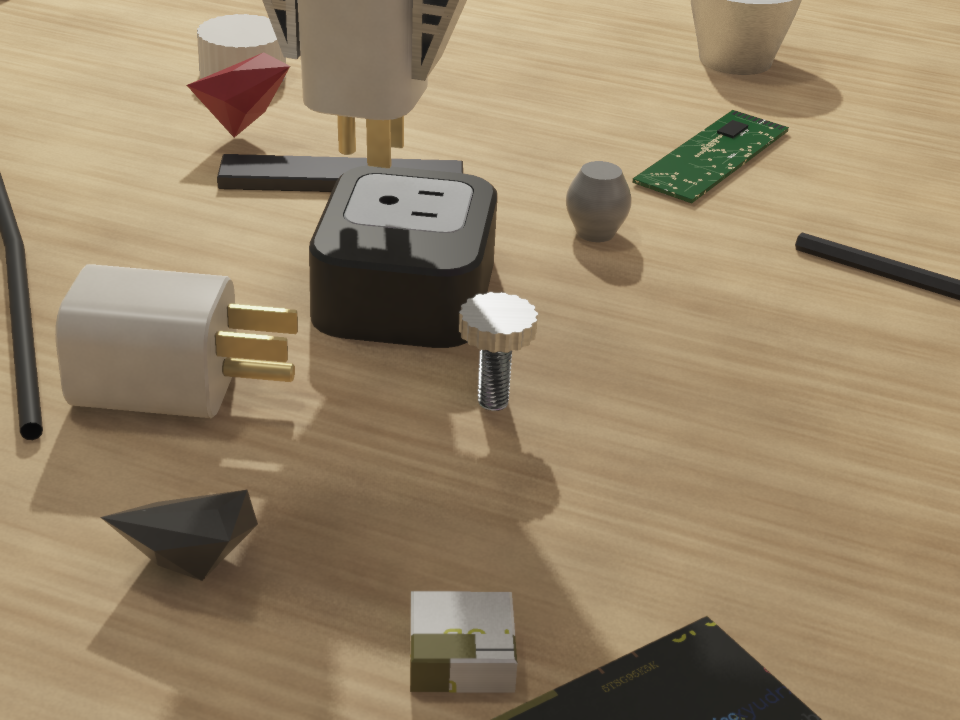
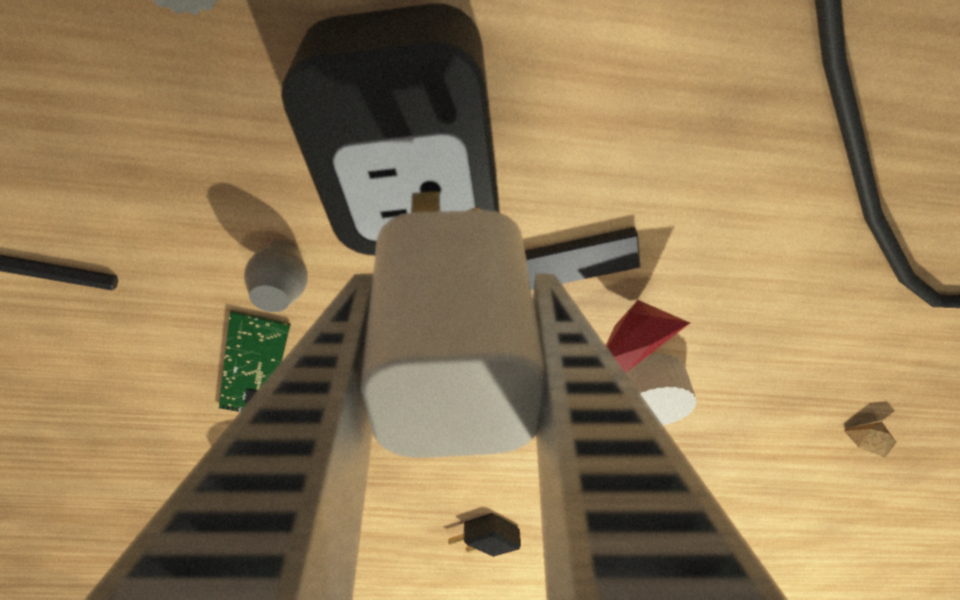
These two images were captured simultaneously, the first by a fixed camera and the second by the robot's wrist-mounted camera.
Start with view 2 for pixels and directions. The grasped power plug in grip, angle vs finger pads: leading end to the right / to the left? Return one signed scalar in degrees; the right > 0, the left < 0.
-3
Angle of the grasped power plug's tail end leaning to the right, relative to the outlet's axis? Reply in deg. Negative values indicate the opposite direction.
2
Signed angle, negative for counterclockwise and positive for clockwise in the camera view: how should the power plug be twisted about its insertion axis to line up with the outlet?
-7°
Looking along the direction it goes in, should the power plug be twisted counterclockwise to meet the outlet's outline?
Yes.
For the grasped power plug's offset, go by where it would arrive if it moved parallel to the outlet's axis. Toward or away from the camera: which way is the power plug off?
Toward the camera
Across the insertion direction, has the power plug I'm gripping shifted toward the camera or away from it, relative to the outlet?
It has shifted toward the camera.
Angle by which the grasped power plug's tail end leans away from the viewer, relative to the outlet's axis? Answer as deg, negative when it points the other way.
0
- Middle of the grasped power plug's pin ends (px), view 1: (368, 154)
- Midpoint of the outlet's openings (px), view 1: (409, 202)
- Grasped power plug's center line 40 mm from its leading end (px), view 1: (364, 14)
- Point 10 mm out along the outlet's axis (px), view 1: (410, 169)
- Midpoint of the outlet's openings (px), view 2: (408, 192)
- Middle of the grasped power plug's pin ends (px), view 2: (449, 215)
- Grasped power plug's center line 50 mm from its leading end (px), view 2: (455, 393)
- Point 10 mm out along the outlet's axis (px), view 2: (405, 216)
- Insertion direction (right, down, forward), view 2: [-0.03, -0.73, 0.68]
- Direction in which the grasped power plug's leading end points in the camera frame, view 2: [-0.06, -0.73, 0.69]
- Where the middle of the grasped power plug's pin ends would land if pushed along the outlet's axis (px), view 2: (450, 179)
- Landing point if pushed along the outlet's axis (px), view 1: (367, 202)
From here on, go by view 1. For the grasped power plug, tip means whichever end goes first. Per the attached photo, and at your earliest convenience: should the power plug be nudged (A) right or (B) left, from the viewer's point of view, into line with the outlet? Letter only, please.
A
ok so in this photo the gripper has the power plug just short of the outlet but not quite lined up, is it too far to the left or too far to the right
too far to the left
